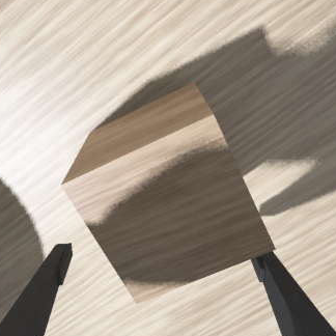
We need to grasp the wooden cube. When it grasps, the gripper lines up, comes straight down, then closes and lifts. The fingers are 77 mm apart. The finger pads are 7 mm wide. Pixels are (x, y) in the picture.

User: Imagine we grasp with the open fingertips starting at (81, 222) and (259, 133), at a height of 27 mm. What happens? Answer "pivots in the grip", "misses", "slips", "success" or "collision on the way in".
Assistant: success
